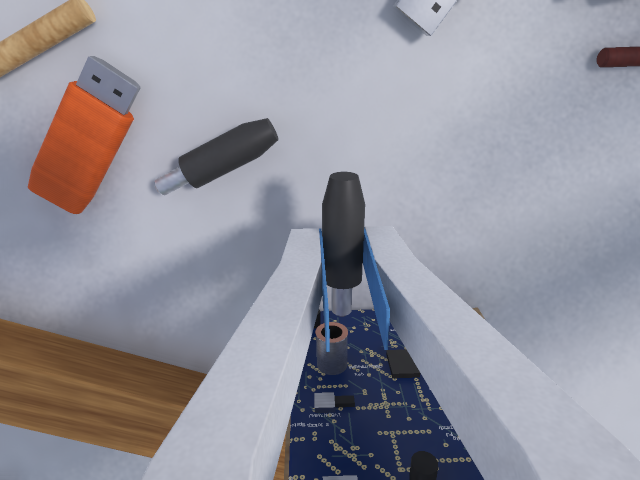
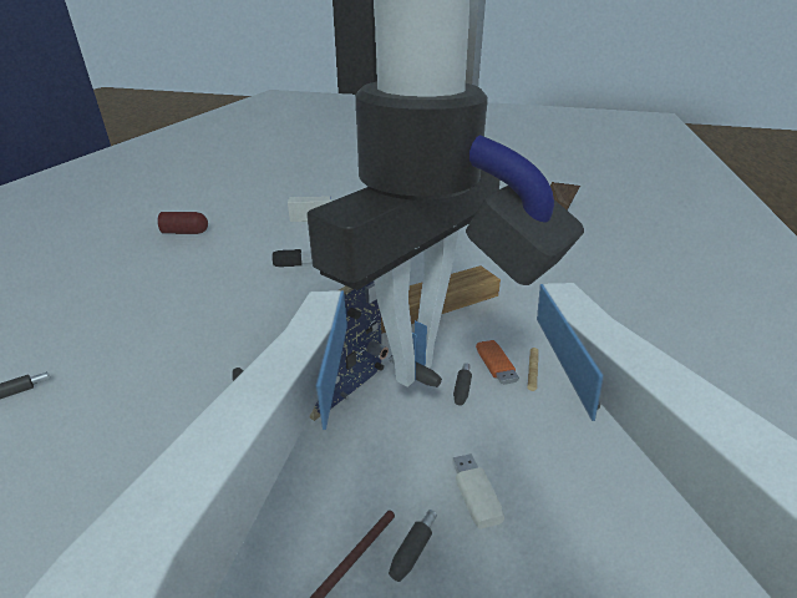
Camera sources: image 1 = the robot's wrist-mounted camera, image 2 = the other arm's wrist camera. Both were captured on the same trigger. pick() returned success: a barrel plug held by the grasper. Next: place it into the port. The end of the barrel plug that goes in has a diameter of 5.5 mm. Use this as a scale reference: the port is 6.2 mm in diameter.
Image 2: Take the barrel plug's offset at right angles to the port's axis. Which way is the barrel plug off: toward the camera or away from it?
Toward the camera, 3.3 mm.
